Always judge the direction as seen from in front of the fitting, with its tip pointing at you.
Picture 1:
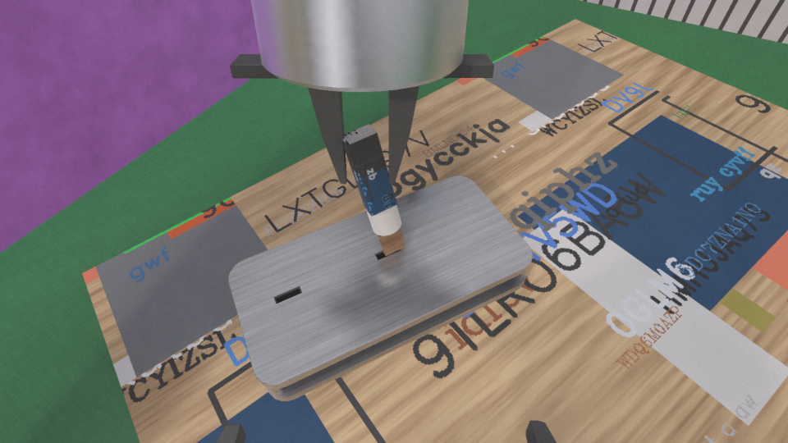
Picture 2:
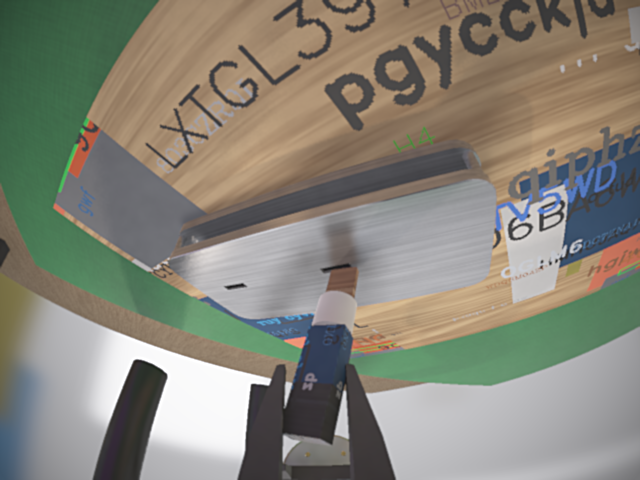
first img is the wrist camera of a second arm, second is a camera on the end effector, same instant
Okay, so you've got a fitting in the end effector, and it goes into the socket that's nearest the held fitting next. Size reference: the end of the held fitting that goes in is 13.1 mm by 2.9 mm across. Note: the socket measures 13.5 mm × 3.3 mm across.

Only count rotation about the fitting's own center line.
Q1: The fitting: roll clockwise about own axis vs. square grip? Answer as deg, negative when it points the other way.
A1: +24
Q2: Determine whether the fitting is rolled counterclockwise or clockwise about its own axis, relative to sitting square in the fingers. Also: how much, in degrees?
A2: Clockwise, 24 deg
